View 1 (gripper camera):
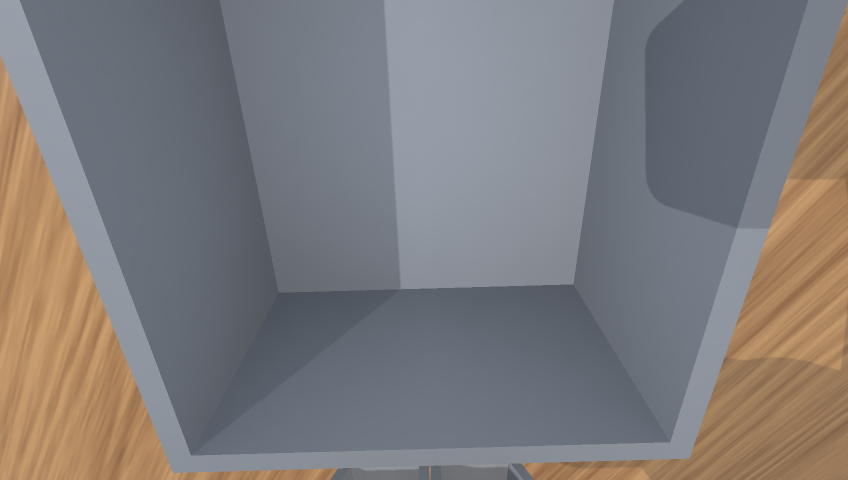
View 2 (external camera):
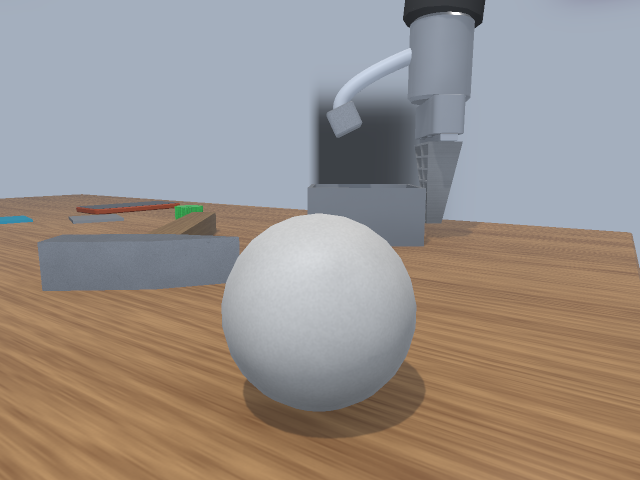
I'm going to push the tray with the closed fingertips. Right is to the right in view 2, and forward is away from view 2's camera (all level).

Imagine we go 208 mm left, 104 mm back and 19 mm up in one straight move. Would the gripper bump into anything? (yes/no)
yes
